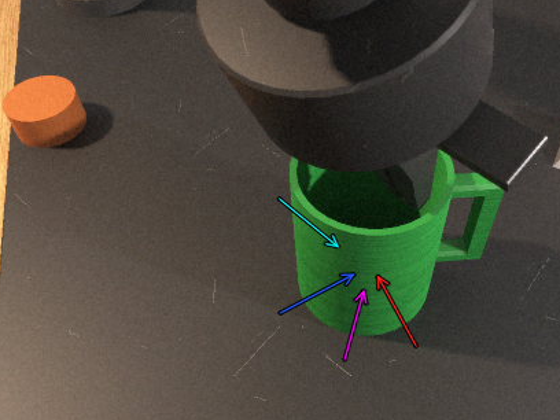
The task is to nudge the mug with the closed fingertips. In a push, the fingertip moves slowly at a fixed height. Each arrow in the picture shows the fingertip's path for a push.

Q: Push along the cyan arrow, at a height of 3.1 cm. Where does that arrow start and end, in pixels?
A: From (279, 198) to (337, 246)

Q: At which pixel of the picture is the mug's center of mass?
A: (377, 235)

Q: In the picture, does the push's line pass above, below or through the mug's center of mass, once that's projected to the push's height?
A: Below it

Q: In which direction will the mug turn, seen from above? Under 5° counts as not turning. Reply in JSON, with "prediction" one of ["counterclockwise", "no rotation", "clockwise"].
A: {"prediction": "counterclockwise"}
